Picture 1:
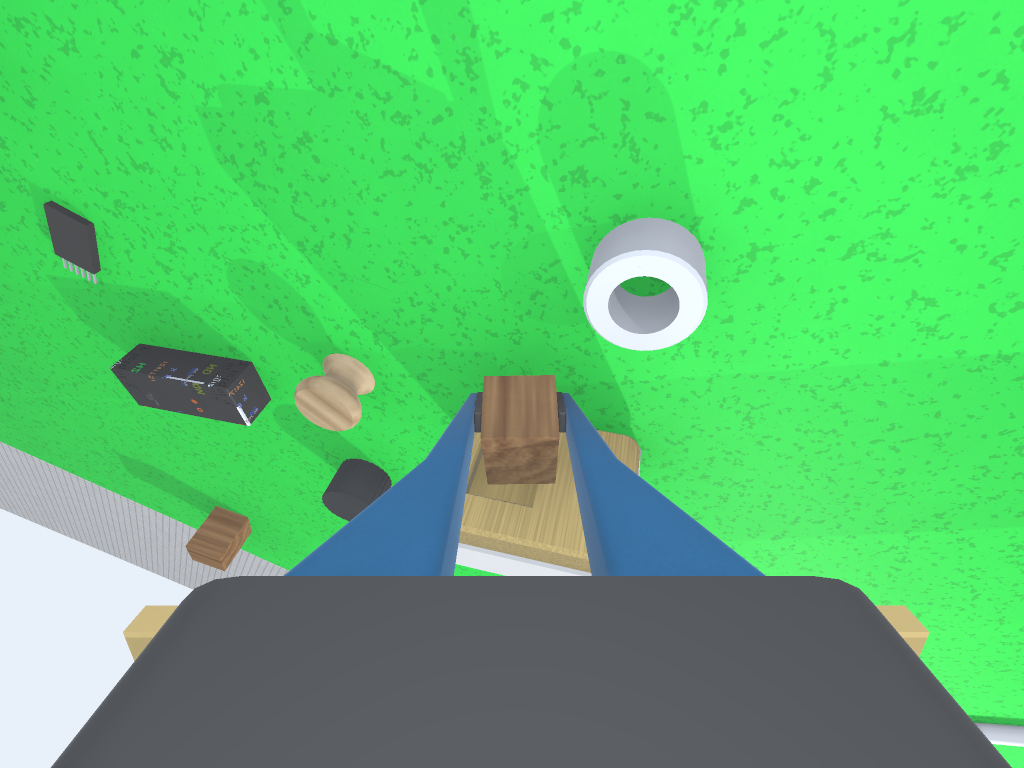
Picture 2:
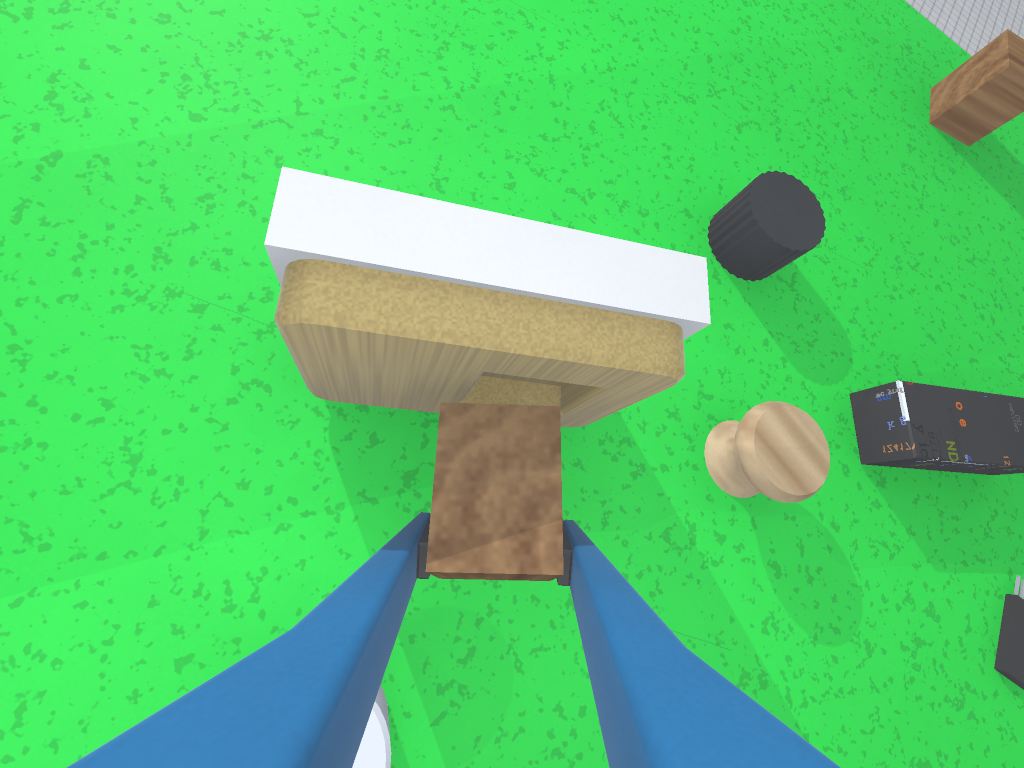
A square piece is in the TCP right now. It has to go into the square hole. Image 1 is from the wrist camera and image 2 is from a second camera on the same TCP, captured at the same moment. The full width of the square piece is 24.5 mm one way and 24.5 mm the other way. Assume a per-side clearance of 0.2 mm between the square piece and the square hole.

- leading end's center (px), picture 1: (521, 454)
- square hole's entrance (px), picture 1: (505, 470)
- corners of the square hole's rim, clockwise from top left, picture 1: (483, 439), (543, 451), (530, 504), (464, 491)
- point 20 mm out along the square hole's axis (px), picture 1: (505, 437)
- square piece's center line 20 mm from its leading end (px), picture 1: (520, 425)
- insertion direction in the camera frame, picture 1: [-0.01, 0.72, 0.70]
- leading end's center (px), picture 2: (499, 424)
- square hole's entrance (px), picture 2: (527, 396)
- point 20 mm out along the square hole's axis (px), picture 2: (523, 486)
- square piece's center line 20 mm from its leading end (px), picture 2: (496, 514)
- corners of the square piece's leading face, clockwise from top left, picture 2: (440, 402), (560, 406), (548, 442), (449, 439)
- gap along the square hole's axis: 6.2 mm
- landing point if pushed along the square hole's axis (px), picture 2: (501, 397)
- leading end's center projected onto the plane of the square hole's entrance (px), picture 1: (520, 464)
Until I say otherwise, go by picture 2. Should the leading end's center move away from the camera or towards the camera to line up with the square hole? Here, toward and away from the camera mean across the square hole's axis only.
towards
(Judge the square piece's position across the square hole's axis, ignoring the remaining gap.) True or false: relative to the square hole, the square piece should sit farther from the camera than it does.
False
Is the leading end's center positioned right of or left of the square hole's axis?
left
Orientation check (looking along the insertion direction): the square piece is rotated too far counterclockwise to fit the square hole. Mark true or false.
True
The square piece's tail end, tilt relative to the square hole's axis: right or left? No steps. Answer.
right
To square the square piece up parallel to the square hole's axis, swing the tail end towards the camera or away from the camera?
away
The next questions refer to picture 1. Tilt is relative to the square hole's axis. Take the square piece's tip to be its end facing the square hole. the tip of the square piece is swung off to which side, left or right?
right
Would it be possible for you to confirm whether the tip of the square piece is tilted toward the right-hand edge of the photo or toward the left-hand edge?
It is tilted toward the right-hand edge.
